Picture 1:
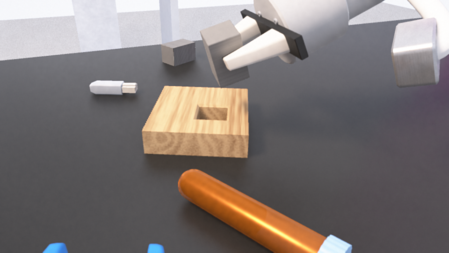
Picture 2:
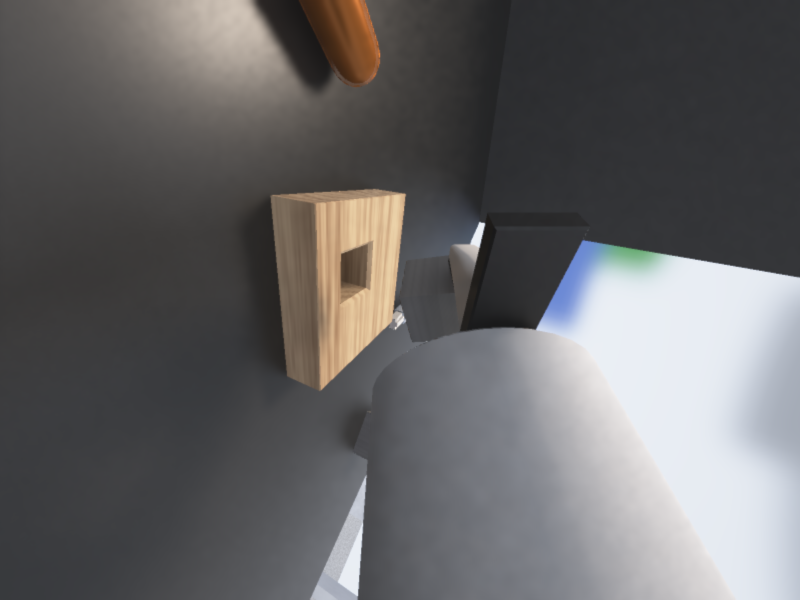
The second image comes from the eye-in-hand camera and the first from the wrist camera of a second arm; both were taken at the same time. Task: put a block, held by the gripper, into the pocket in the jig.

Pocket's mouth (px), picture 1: (212, 111)
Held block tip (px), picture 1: (230, 75)
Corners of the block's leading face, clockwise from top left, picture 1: (212, 72), (239, 62), (249, 77), (221, 88)
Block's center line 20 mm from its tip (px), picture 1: (225, 55)
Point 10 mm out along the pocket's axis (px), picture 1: (212, 102)
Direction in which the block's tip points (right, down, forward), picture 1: [0.22, 0.69, 0.69]
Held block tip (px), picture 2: (408, 300)
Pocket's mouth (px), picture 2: (357, 273)
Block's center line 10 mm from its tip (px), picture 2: (431, 299)
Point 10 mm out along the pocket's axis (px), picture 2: (373, 278)
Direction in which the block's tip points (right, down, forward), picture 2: [-0.97, 0.08, 0.25]
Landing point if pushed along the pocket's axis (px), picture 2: (340, 281)
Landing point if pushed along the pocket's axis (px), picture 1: (229, 113)
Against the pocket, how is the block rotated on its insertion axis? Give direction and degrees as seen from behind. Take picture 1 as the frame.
Anticlockwise 19°
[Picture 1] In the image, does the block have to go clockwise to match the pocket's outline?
Yes.
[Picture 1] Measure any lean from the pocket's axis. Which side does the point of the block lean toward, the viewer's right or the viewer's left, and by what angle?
The viewer's right, 14°
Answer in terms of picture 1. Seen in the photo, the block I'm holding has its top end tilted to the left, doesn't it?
Yes
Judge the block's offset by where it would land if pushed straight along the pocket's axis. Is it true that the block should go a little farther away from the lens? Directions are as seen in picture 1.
Yes
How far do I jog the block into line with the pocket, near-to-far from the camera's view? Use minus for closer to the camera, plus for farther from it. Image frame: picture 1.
+1.7 mm
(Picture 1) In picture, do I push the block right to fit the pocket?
No
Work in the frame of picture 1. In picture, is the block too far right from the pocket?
Yes
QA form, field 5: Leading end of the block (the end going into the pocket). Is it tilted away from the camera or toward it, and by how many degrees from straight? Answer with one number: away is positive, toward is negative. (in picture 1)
16°
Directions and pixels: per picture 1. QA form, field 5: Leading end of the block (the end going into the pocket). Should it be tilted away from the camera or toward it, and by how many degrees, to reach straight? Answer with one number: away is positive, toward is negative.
-16°
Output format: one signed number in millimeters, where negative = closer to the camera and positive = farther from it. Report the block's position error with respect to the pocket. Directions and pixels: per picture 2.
-14.5
